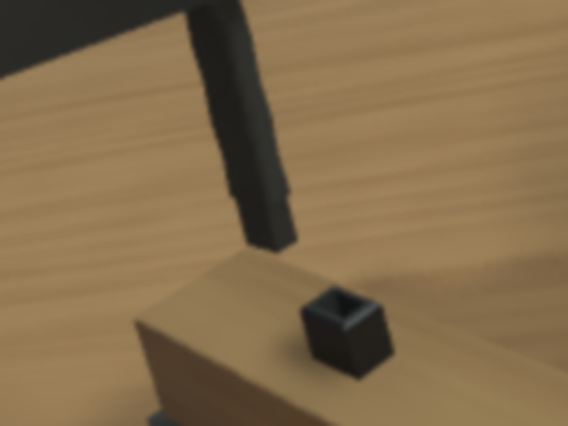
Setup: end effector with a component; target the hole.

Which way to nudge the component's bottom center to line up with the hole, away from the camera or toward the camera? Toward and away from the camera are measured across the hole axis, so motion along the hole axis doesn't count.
away
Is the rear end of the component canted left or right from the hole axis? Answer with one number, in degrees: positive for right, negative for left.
+2
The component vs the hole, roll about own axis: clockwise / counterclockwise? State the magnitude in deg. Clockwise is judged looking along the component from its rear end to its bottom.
Unclear from this view: somewhere between 24 deg clockwise and 10 deg counterclockwise. A closer look or another angle would help.
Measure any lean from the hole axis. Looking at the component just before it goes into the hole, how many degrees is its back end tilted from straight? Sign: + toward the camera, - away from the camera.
-4°
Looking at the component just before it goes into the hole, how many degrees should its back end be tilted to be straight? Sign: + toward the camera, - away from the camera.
+4°
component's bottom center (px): [272, 243]
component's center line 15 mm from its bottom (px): [240, 116]
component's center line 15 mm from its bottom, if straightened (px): [237, 120]
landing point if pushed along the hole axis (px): [297, 333]
